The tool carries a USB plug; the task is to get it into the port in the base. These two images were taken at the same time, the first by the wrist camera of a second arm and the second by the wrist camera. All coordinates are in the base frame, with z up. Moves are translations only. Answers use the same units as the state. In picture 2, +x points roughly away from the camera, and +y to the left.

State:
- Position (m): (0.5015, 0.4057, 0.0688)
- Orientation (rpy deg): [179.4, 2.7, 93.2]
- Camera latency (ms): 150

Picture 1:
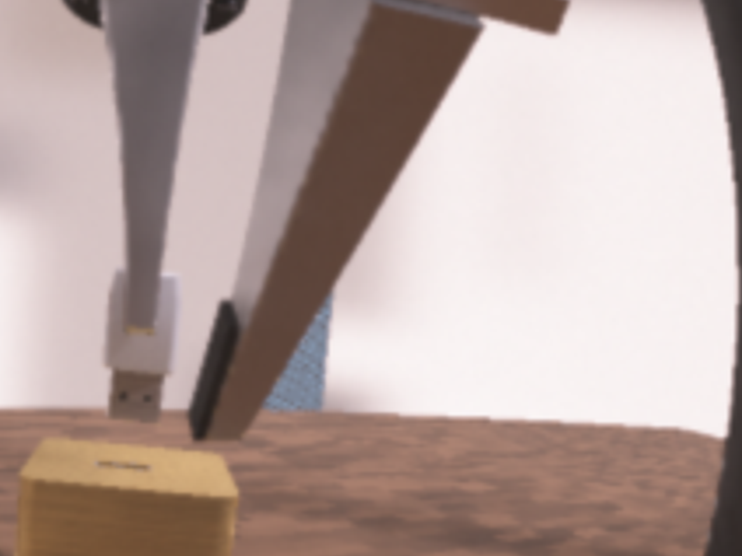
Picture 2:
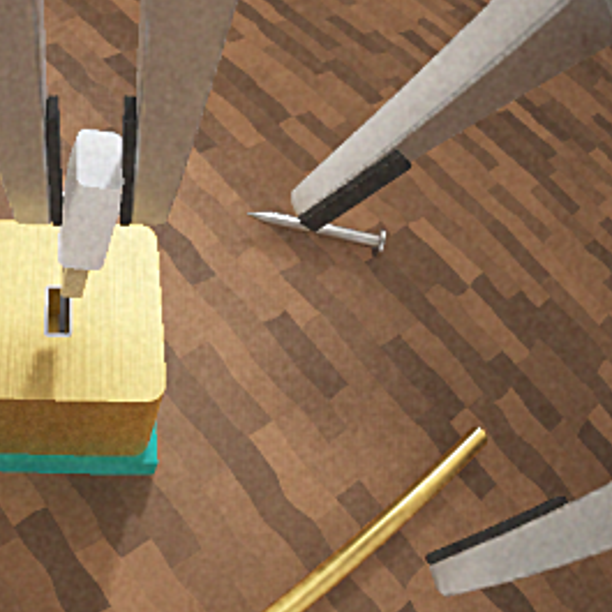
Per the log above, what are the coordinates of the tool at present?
(0.5015, 0.4057, 0.0688)

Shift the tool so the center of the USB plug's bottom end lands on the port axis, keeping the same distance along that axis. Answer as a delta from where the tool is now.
(-0.0015, 0.0025, 0.0000)
